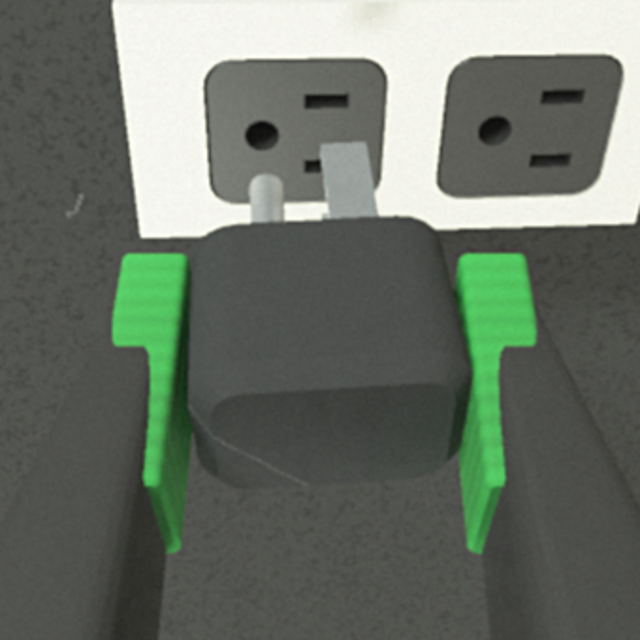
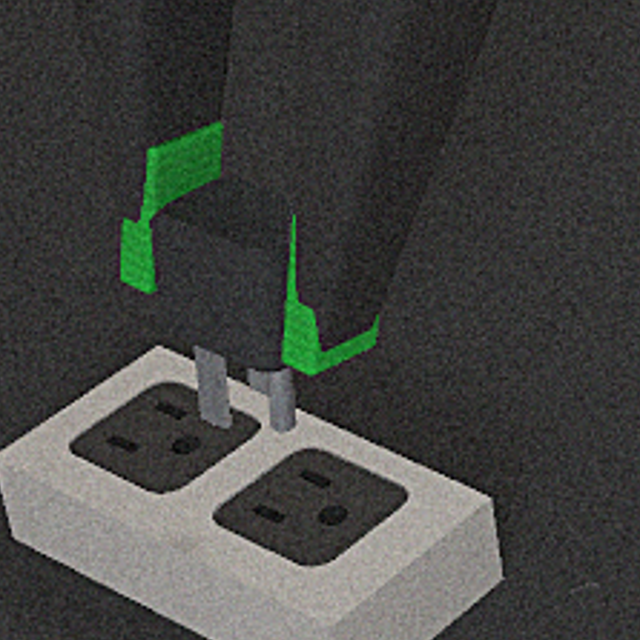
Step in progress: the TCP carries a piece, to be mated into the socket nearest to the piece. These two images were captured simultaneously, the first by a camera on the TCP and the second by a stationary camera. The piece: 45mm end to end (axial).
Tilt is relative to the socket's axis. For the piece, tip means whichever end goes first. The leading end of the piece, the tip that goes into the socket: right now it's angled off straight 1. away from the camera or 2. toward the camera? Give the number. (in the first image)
2

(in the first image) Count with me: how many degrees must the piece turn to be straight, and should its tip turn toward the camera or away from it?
6 degrees, away from the camera.

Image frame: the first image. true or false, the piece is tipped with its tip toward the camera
true

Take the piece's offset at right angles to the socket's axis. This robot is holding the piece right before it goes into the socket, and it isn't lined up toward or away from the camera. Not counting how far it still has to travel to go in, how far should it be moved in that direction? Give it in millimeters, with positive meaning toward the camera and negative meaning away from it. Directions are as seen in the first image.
-7.8 mm

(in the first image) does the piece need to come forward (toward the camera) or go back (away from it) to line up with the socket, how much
back, 7.8 mm
